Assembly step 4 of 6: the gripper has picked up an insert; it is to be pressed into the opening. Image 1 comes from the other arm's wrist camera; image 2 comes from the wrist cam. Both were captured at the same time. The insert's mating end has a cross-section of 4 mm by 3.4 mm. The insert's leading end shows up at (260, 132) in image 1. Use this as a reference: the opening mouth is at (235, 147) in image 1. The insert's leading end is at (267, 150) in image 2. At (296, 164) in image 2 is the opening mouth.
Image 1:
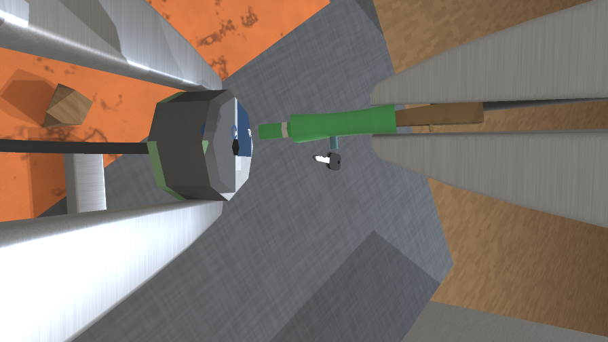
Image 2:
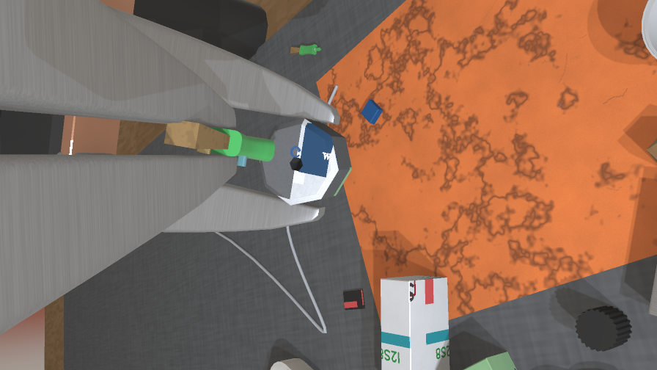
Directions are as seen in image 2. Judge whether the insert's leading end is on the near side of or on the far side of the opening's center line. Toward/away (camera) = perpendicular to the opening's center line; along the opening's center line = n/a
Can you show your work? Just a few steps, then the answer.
Image 2: leading end at (267, 150), opening at (296, 164)
Image 1: leading end at (260, 132), opening at (235, 147)
Let g be the gap along the axis, d the offset away from image 2's camera, and s the offset downward in image 2
s ≈ -4.2 mm
In image 2 it looks 8.5 mm out along the axis: 0.4 g + 0.92 d + 0.03 s = 8.5
In image 1 it looks 5.8 mm out along the axis: 0.92 g - 0.4 d + 0.06 s = 5.8
Solving: g = 9.0 mm, d = 5.5 mm
So: far side
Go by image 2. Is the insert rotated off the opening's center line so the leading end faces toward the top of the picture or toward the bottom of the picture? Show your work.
Leading end at (267, 150)
30 mm back along its center line: (223, 141)
If it were straight, that would be at (213, 149)
The difference has a component of 7.6 px toward the top of the picture
At about 4.04 px/mm, that's 7.6 / 4.04 = 1.9 mm
Its tail end leans asin(1.9 / 30) = 4° that way, so its leading end points toward the bottom of the picture
So: down
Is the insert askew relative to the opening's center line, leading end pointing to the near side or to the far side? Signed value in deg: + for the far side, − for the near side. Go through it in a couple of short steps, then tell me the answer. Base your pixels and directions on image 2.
Leading end at (267, 150)
30 mm back along its center line: (223, 141)
If it were straight, that would be at (213, 149)
The difference has a component of 10.1 px to the near side
At about 3.5 px/mm, that's 10.1 / 3.5 = 2.9 mm
Its tail end leans asin(2.9 / 30) = 6° that way, so its leading end points to the far side
So: +6
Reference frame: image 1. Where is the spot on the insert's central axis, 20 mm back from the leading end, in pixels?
(344, 124)
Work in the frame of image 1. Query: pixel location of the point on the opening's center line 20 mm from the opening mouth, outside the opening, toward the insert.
(311, 146)
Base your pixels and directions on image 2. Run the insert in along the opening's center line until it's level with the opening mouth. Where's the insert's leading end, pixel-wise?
(280, 151)
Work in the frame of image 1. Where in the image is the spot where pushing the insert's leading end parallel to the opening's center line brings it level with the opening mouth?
(225, 133)
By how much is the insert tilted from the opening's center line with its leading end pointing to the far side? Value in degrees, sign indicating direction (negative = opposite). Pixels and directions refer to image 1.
-5
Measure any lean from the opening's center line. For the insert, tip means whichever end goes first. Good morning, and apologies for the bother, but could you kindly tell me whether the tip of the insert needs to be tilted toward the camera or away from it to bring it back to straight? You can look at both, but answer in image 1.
Away
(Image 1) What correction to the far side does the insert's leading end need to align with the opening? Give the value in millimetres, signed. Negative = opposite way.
+6.0
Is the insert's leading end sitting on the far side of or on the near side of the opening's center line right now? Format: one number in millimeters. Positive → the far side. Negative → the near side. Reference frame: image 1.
-6.0
